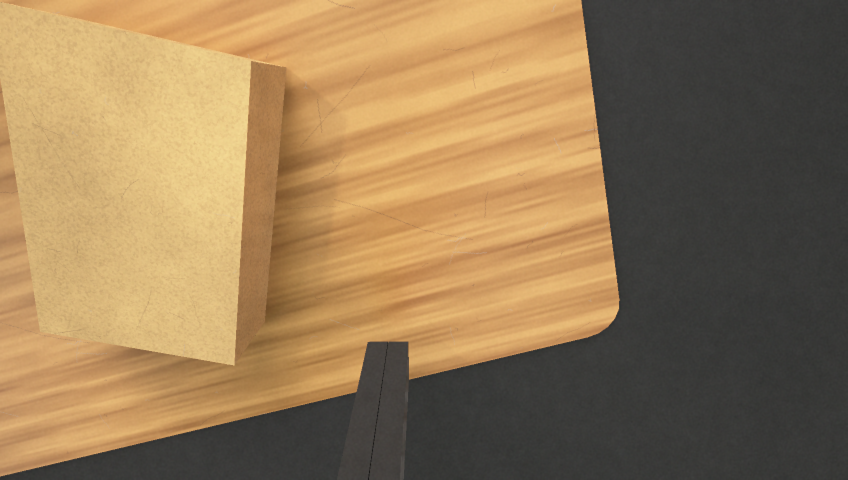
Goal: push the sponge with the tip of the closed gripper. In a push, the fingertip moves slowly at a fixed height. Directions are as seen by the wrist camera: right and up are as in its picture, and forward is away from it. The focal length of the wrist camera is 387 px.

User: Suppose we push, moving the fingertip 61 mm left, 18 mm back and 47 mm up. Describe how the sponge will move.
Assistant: It slides along with almost no turn.

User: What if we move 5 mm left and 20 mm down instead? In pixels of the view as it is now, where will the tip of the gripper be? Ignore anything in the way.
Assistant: [374, 413]
